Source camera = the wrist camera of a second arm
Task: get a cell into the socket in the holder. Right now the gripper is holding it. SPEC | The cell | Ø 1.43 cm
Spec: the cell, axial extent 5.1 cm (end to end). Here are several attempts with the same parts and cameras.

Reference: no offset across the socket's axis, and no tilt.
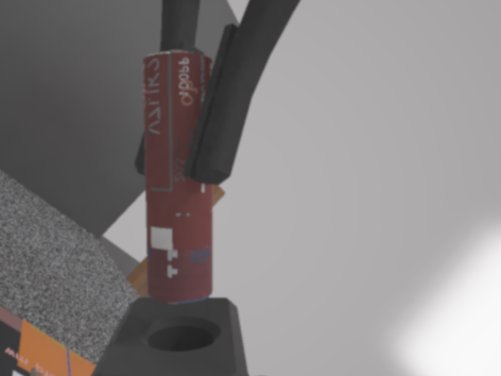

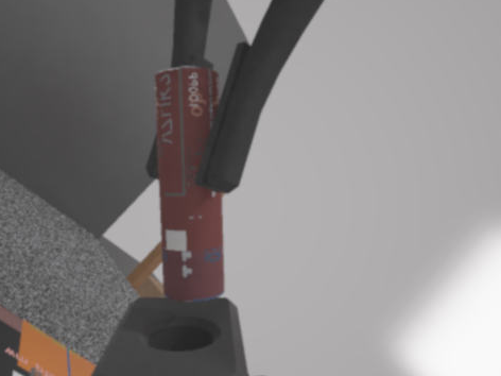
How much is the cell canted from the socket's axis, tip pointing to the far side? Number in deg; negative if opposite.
-2
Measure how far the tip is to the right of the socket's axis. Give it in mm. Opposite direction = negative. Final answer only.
3
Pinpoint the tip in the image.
x=194, y=293
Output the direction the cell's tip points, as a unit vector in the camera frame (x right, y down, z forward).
[0.03, 1.00, 0.09]

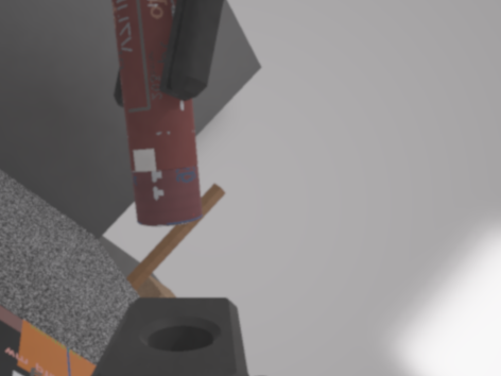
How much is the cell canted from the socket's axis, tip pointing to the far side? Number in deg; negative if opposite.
2
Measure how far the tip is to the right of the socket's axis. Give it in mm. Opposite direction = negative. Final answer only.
-2
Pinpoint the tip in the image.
x=170, y=219
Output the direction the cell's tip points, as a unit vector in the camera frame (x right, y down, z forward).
[0.08, 0.98, 0.16]

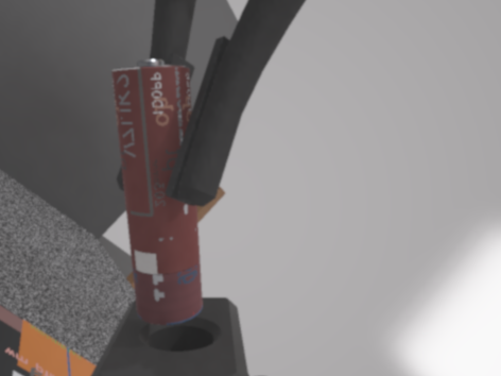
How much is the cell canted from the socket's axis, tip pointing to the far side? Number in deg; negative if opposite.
8
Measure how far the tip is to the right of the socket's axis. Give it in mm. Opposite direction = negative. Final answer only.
-2
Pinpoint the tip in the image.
x=170, y=308
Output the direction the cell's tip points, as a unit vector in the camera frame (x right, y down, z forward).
[0.05, 0.96, 0.27]

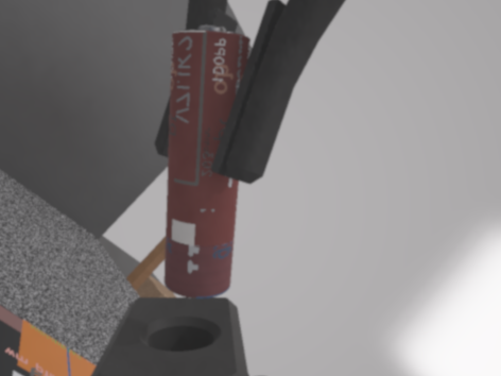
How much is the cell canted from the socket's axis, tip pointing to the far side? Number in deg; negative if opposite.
9
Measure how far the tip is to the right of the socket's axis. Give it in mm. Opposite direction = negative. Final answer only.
4
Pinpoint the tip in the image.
x=197, y=283
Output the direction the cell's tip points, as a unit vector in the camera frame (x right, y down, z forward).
[-0.06, 0.96, 0.27]

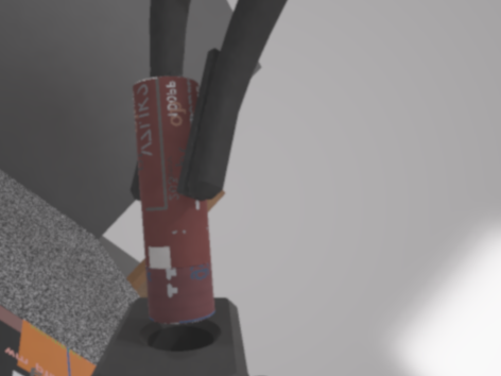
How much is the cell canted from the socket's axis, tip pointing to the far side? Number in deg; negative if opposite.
-7
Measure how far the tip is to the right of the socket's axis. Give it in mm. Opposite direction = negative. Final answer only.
0
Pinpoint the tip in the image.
x=182, y=315
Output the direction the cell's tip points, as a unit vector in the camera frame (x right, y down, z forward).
[0.07, 1.00, 0.02]

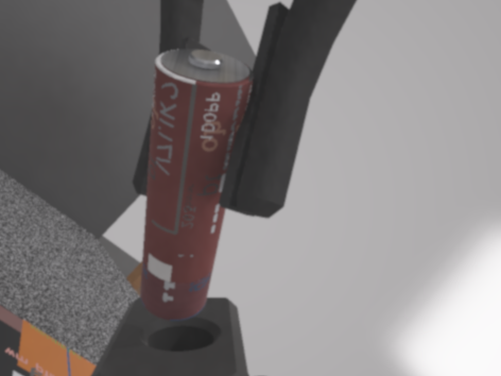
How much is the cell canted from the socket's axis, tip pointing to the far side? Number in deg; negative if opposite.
31
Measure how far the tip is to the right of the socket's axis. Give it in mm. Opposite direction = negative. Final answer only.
-1
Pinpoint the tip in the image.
x=173, y=294
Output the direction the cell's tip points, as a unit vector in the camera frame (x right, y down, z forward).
[-0.15, 0.79, 0.60]
